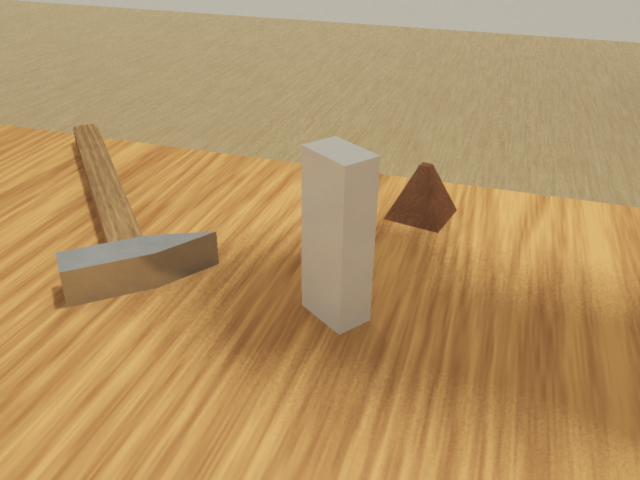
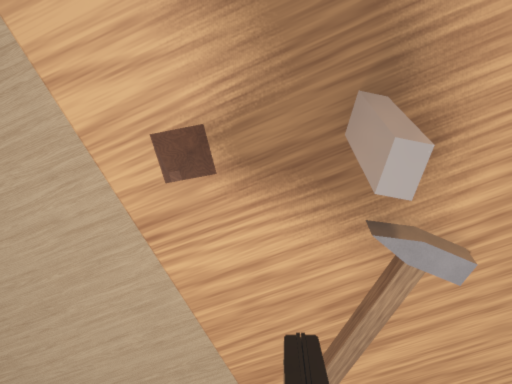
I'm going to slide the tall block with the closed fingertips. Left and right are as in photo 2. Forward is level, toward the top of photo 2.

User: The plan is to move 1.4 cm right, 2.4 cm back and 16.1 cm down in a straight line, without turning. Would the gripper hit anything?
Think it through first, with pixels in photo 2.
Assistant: Path of the gripper's tip: [299, 343] to [298, 167]
Height above the table: 20.6 cm to 4.5 cm
Nothing is in the way.
Answer: No.
